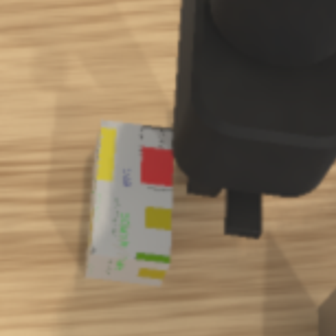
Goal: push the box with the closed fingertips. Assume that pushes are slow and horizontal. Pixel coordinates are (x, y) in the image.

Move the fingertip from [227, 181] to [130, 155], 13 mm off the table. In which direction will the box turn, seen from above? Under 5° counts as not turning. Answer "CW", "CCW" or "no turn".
CCW
